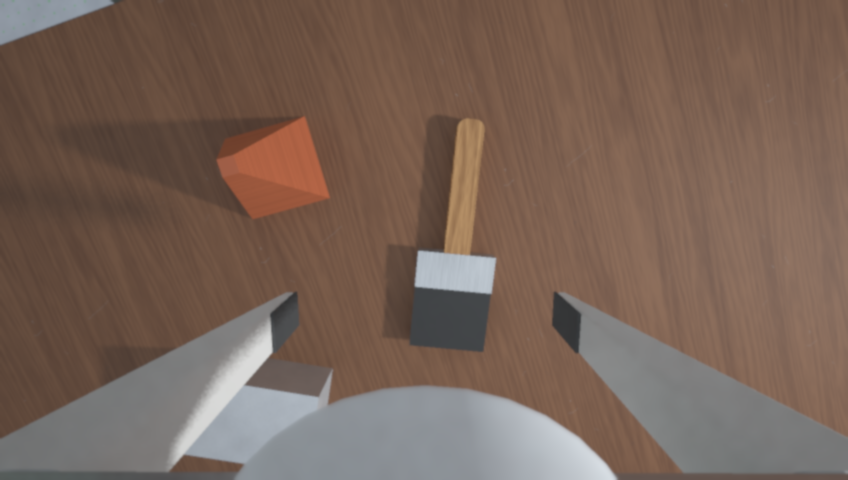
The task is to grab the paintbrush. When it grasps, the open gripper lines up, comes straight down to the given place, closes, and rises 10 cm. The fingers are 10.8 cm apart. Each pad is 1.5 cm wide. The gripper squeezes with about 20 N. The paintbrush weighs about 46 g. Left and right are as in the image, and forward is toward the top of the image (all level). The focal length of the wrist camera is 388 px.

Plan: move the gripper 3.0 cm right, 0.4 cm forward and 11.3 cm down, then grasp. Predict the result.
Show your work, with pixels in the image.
Open fingertips: [391, 250] and [543, 250]
Their height above the table: 0.8 cm
Way in: clear.
The fingers overlap it by 0.5 cm from their tips.
Width at the pads: 5.4 cm
Once gripped, the pads press on it head-on.
Weight: about 46 g
Center of mass: [455, 262], 0.7 cm horizontally from the middle of where it's gripped
The pads can hold that.
Answer: It's held firmly, and lifts cleanly.
